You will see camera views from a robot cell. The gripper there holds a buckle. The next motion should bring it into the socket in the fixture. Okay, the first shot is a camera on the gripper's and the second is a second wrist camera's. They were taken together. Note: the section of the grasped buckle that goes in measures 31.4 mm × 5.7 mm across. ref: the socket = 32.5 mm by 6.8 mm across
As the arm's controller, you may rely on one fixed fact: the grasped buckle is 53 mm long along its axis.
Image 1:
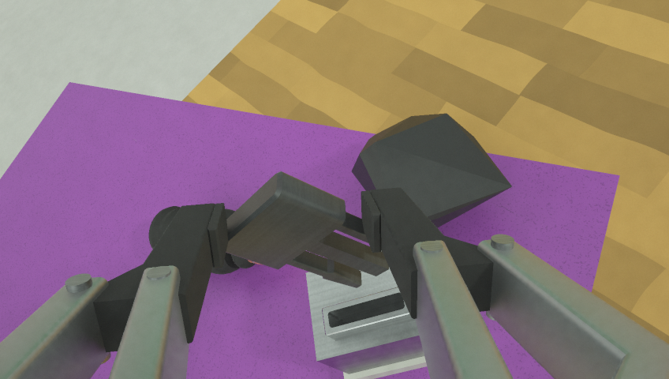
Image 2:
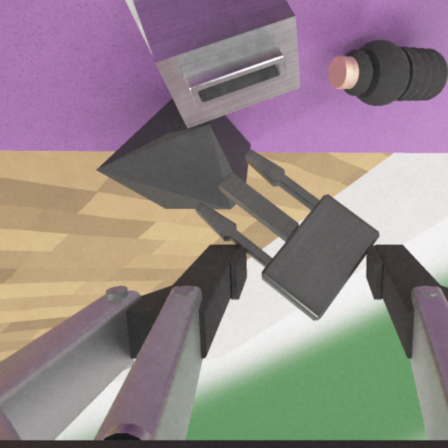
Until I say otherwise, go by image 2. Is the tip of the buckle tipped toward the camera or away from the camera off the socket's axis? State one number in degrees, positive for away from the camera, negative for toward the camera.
-12
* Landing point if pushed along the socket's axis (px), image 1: (409, 295)
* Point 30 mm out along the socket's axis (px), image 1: (338, 289)
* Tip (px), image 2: (224, 181)
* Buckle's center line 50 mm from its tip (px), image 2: (343, 272)
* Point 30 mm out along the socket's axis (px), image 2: (268, 143)
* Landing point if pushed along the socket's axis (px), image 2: (193, 101)
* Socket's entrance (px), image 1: (365, 310)
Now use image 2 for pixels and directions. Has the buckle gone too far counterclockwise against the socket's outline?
No
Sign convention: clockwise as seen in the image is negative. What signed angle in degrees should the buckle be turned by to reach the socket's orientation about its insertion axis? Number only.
3
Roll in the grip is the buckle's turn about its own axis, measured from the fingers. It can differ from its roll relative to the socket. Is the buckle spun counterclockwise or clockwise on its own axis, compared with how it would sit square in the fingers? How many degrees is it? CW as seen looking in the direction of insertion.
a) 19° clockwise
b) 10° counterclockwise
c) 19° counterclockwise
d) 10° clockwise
d
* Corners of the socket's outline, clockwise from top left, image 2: (197, 91), (279, 62), (280, 75), (201, 103)
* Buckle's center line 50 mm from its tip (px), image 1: (252, 214)
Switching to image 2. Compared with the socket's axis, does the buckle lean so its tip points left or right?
Left
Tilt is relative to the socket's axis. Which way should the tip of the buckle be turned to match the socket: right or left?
Right
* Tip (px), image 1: (382, 265)
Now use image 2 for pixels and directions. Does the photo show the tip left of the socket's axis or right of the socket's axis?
Left
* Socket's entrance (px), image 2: (240, 83)
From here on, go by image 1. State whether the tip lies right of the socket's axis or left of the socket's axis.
Right
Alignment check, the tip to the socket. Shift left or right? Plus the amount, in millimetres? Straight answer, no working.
Left, 19 mm
